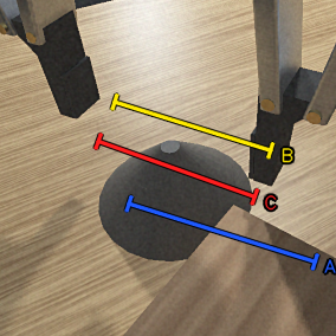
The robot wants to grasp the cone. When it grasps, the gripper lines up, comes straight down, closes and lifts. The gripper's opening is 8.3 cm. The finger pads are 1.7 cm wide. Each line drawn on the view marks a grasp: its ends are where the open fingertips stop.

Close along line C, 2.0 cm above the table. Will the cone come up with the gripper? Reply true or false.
false
